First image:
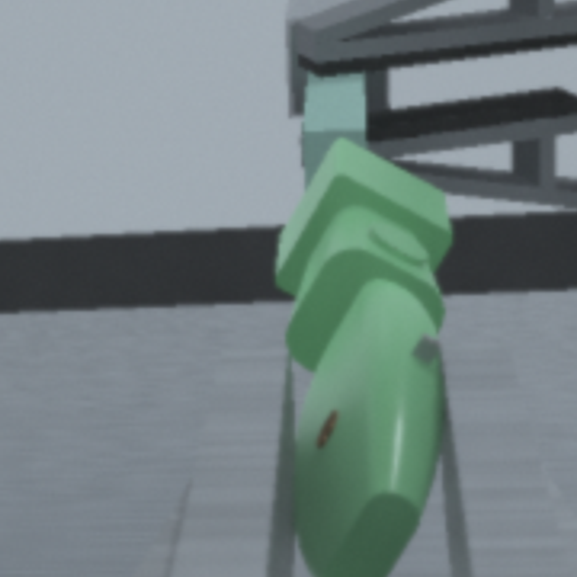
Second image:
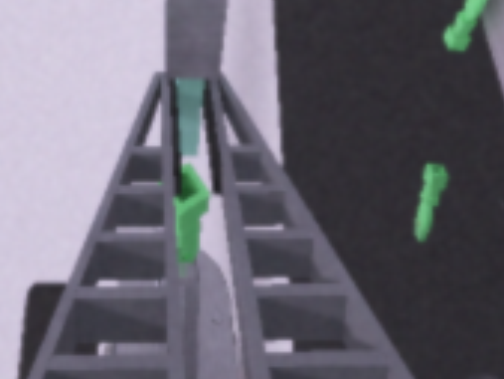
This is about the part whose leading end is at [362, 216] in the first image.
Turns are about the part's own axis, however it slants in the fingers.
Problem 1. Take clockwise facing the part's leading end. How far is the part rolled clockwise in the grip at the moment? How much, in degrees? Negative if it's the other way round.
-31
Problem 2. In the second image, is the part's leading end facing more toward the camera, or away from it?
Toward
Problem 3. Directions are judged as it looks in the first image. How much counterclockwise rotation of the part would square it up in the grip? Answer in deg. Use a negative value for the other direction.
+31
